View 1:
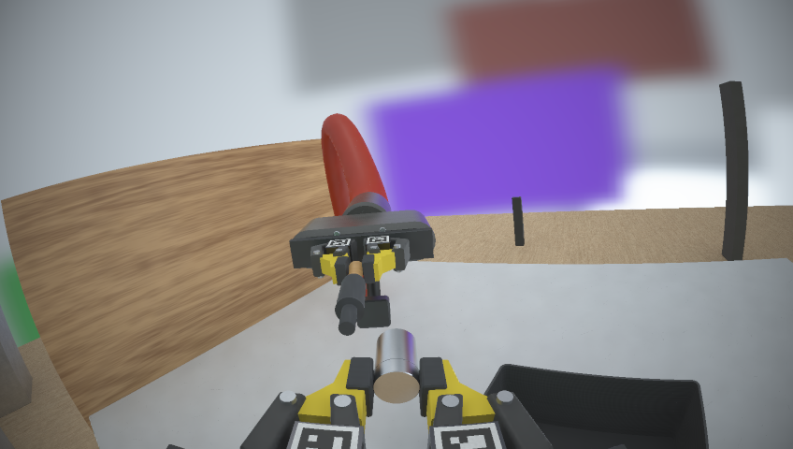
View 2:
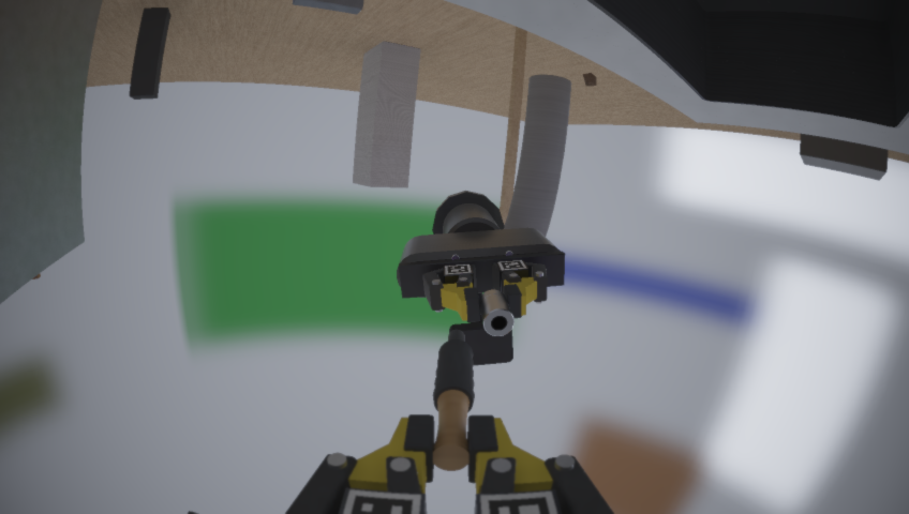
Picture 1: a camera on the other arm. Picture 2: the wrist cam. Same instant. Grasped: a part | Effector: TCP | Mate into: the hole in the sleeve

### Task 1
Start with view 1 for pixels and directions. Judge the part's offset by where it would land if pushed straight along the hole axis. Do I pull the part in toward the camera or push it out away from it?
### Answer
Pull it in toward the camera, 5.0 mm.
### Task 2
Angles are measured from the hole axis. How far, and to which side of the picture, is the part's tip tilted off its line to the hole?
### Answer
3° to the right
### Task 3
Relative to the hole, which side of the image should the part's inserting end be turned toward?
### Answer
Left
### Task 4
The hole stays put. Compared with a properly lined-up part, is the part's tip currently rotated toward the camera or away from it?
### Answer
The tip is rotated 4° toward the camera.
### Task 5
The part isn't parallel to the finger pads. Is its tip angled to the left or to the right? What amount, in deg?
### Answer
2° right
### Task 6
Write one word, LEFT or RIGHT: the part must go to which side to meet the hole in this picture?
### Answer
RIGHT
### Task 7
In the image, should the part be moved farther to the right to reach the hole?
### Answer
Yes
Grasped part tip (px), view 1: (346, 328)
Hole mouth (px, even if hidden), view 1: (396, 344)
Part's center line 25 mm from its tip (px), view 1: (350, 302)
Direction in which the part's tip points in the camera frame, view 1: [0.06, 0.21, -0.98]
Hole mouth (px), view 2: (499, 323)
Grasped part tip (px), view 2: (456, 336)
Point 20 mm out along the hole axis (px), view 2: (505, 344)
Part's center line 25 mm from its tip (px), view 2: (455, 365)
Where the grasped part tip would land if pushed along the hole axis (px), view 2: (455, 322)
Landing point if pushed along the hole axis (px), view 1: (342, 347)
